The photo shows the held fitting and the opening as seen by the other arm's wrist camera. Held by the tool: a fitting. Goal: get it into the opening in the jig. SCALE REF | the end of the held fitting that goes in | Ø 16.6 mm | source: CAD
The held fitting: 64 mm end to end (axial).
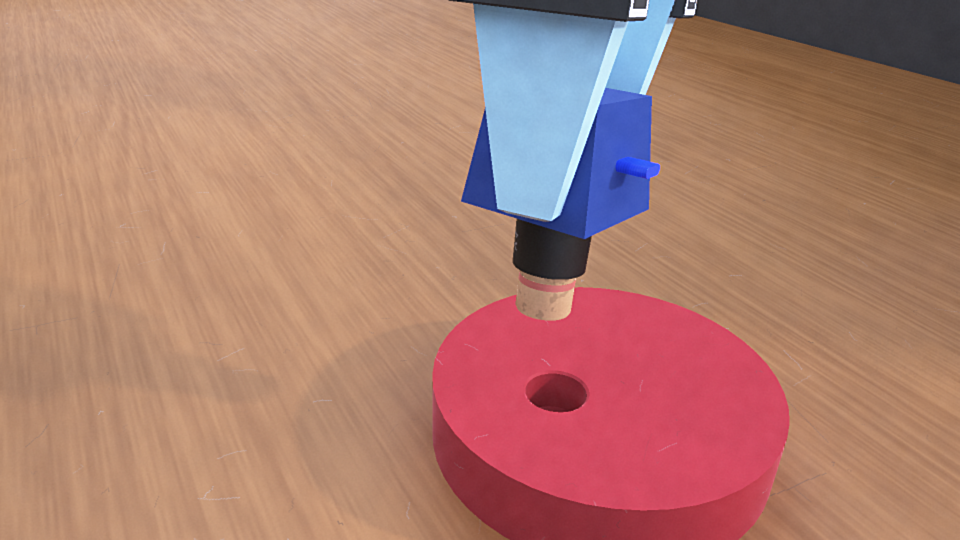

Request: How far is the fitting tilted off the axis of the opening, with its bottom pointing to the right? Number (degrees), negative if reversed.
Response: -2

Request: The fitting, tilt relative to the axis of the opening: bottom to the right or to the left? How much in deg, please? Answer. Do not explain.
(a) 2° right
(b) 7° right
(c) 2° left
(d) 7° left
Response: c

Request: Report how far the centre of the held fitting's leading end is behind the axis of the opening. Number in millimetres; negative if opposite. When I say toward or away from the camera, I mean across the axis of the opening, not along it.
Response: 6.2

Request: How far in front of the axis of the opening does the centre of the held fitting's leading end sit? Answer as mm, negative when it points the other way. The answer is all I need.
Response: -6.2

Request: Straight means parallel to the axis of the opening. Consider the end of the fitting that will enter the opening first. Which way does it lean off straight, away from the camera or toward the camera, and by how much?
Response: Toward the camera, 8°

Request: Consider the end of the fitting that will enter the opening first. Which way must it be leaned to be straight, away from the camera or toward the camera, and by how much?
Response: Away from the camera, 8°

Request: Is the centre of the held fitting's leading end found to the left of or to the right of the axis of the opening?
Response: Left

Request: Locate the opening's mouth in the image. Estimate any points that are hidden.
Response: (556, 390)

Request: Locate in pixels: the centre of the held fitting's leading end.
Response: (542, 308)

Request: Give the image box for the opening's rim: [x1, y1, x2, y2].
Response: [525, 371, 586, 410]

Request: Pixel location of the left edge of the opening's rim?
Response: (525, 387)

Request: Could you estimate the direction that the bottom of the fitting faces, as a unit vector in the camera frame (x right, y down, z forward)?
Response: [-0.09, 0.92, 0.37]

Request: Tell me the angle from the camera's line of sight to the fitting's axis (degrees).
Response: 66

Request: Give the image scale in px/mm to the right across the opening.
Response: 3.3

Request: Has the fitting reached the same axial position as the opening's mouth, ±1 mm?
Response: No

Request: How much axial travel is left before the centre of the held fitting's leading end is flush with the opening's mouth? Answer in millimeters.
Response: 25.1 mm

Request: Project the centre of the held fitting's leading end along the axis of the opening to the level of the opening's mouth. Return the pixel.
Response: (536, 376)

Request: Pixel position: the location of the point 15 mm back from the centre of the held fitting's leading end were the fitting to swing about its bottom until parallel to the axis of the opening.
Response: (546, 264)
